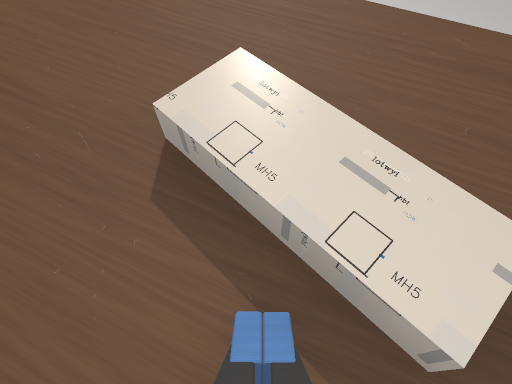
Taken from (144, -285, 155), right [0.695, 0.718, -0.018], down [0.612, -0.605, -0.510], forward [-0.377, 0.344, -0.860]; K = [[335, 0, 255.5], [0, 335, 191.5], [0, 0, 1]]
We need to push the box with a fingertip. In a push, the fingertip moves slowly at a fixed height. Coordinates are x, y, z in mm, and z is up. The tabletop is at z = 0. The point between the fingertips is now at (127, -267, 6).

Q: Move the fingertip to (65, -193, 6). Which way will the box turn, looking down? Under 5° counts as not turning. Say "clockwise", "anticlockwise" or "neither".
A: clockwise

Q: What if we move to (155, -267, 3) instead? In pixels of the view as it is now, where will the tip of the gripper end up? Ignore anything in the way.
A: (312, 377)

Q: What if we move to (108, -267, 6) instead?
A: (231, 288)

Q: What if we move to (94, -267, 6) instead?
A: (212, 268)

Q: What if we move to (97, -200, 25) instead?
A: (320, 162)
